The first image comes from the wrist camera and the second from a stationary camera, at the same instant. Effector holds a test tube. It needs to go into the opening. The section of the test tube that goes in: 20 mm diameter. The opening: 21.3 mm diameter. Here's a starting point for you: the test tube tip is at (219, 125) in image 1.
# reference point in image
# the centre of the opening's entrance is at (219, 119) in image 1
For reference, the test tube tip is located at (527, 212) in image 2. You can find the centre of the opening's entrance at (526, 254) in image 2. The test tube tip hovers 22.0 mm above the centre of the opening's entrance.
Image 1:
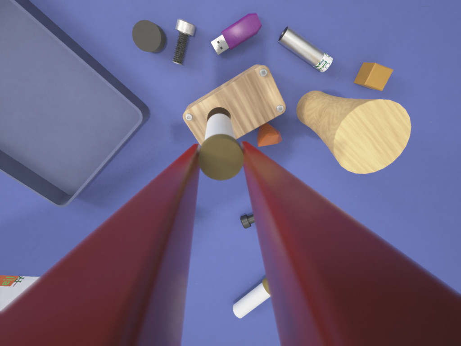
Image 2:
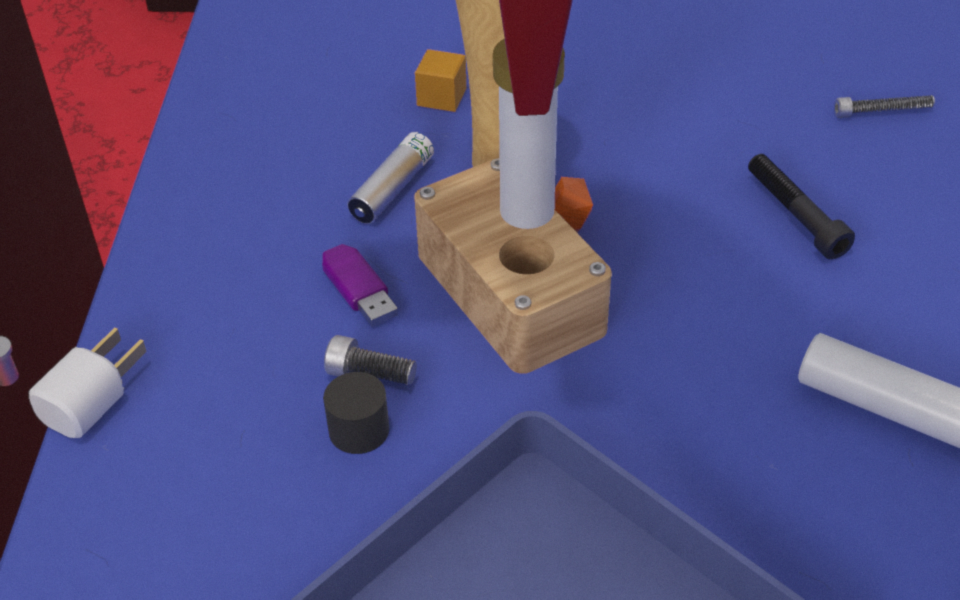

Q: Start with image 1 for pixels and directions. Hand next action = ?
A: It's lined up and straight, so push it straight in.
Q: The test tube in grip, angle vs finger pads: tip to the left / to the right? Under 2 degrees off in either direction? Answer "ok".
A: ok
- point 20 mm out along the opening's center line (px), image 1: (219, 125)
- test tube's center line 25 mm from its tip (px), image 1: (219, 135)
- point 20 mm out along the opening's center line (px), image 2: (527, 216)
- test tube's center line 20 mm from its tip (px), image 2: (527, 170)
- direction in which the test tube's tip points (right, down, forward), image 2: [0.02, 0.70, 0.72]
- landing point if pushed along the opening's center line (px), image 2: (526, 254)
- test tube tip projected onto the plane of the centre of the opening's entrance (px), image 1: (219, 119)
